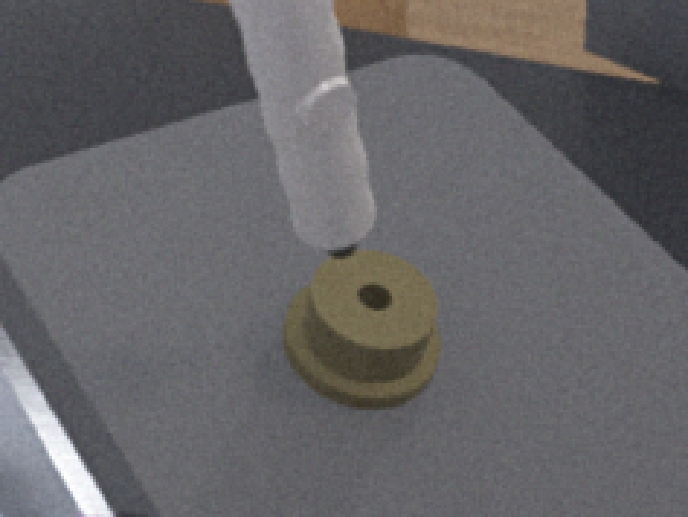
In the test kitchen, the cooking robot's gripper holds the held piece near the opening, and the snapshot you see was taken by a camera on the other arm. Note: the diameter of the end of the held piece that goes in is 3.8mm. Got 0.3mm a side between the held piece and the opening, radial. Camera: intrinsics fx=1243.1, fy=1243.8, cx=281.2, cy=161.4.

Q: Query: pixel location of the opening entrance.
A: x=375, y=296
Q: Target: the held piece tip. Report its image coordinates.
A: x=342, y=246
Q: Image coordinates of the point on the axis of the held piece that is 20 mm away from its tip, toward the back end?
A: x=313, y=130
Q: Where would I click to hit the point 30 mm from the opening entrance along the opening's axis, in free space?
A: x=433, y=108
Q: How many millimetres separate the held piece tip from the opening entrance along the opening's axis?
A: 8.2 mm
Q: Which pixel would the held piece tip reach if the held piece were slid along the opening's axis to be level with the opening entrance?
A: x=329, y=293
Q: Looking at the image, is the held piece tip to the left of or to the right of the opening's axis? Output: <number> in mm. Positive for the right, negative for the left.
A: -5.4
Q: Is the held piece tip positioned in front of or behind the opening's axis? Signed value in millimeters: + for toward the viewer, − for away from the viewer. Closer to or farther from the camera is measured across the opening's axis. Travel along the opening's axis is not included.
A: 1.6
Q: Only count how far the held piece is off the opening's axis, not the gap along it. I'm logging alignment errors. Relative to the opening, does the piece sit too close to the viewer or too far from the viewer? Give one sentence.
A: It sits too close to the viewer.
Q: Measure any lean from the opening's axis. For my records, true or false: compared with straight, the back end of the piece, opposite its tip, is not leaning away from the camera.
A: True
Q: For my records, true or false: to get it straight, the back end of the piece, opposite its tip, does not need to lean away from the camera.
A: False
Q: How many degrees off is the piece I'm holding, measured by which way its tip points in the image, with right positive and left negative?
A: 17°
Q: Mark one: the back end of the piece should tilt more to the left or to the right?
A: right
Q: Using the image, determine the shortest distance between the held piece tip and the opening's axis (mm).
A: 5.6 mm
